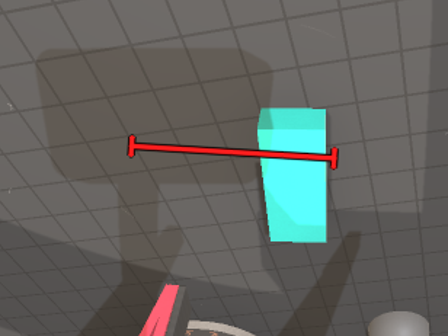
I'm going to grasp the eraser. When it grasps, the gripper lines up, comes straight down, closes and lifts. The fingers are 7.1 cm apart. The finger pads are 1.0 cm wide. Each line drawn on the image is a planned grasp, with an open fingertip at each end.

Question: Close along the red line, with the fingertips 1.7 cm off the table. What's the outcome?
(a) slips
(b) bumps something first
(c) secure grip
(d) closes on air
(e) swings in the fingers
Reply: d
